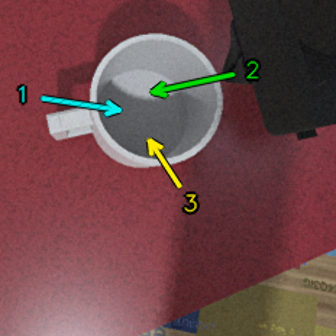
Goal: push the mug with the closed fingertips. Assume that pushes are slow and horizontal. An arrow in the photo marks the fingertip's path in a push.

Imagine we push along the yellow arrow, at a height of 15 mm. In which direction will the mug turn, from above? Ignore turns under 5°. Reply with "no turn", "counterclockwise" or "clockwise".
no turn
